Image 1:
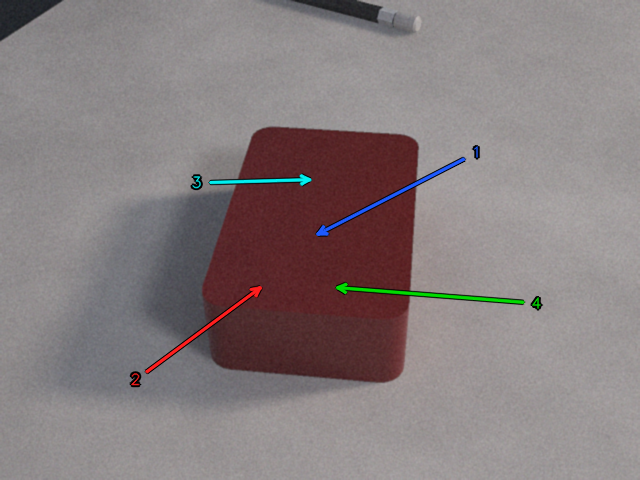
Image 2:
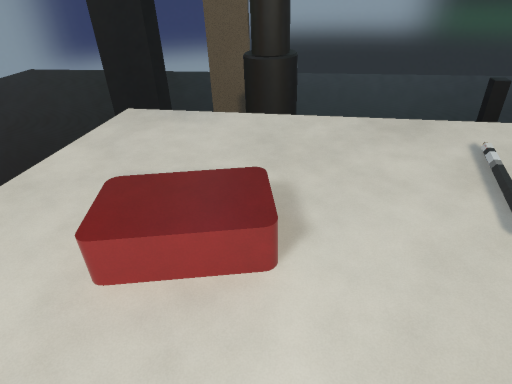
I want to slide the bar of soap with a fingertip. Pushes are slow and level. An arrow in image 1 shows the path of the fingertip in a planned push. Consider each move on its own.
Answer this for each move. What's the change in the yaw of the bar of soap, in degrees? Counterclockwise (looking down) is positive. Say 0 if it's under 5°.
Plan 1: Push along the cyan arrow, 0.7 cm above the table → -25
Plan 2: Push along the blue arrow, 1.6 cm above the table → 21
